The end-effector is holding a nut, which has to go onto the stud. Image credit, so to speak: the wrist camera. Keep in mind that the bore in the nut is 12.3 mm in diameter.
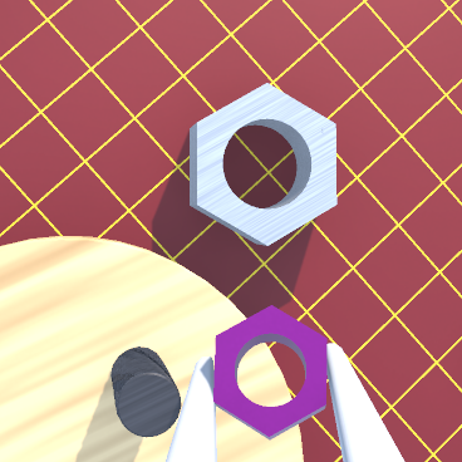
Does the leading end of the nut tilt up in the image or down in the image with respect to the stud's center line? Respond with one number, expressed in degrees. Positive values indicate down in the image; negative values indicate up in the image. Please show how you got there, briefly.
Leading end at (271, 376)
10 mm back along its center line: (270, 369)
If it were straight, that would be at (281, 385)
The difference has a component of 15.0 px up in the image
At about 5.94 px/mm, that's 15.0 / 5.94 = 2.5 mm
Its rear end leans asin(2.5 / 10) = 14° that way, so its leading end points down in the image
Answer: 14
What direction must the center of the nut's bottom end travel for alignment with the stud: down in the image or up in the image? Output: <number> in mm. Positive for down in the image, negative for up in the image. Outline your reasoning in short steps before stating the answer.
Leading end at (271, 376), stud at (149, 405)
Gap along the axis ≈ 4.6 mm
Pushed straight on, it lands at (266, 372)
Its miss has a component of 29.6 px up in the image
Scale that way ≈ 5.56 px/mm
Offset = 29.6 / 5.56 = 5.3 mm
Answer: 5.3
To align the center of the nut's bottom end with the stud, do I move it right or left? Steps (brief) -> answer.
Leading end at (271, 376), stud at (149, 405)
Gap along the axis ≈ 4.6 mm
Pushed straight on, it lands at (266, 372)
Its miss has a component of 117.7 px right
Scale that way ≈ 5.44 px/mm
Offset = 117.7 / 5.44 = 21.6 mm
Answer: Left
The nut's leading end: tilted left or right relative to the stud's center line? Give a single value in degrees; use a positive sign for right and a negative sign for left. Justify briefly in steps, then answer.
Leading end at (271, 376)
10 mm back along its center line: (270, 369)
If it were straight, that would be at (281, 385)
The difference has a component of 10.3 px left
At about 5.75 px/mm, that's 10.3 / 5.75 = 1.8 mm
Its rear end leans asin(1.8 / 10) = 10° that way, so its leading end points right
Answer: 10
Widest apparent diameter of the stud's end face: 65 px
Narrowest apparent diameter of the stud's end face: 62 px
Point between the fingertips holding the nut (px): (269, 360)
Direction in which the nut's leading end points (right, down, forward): [0.03, 0.33, 0.94]
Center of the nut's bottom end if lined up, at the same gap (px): (150, 409)
